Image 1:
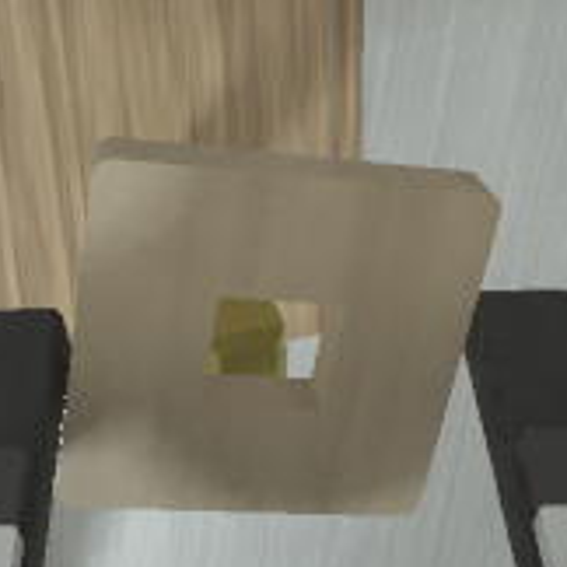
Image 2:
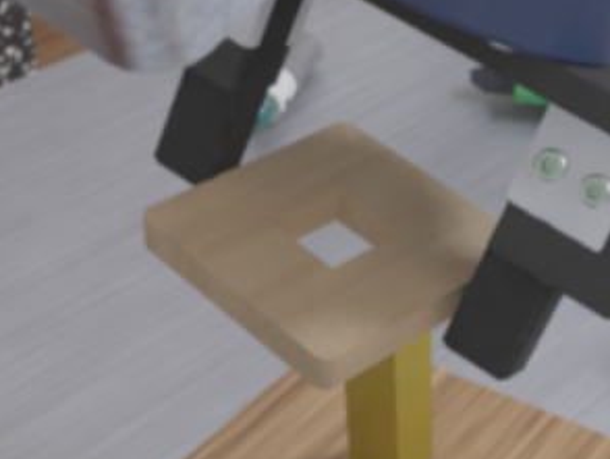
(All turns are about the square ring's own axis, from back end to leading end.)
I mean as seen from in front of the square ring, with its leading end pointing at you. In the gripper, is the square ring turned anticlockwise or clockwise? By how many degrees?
anticlockwise, 11°
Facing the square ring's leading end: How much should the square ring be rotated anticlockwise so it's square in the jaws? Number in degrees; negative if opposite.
-11
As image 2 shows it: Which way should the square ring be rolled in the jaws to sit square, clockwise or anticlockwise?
anticlockwise
